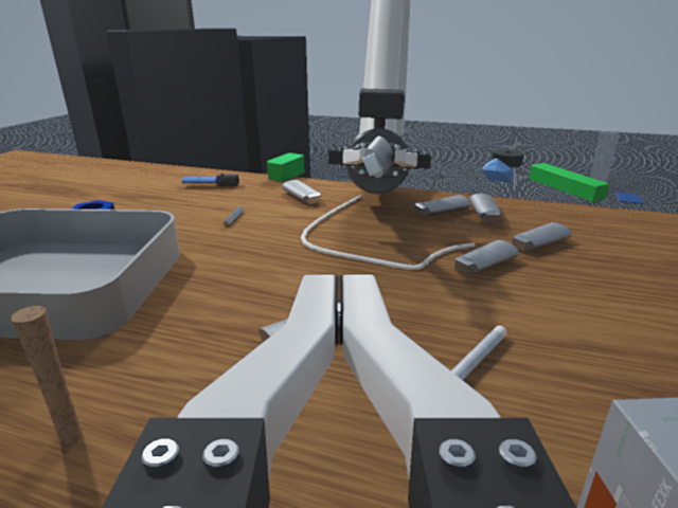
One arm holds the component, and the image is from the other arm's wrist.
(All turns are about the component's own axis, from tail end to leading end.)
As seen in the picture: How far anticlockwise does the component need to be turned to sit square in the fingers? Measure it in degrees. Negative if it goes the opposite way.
-28
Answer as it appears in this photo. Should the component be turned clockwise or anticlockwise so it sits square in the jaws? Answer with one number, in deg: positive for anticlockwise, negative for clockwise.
-28
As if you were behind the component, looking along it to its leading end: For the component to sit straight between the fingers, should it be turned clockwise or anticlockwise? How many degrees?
Anticlockwise, 28 deg
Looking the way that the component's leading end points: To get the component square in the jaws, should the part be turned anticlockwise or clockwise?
Anticlockwise
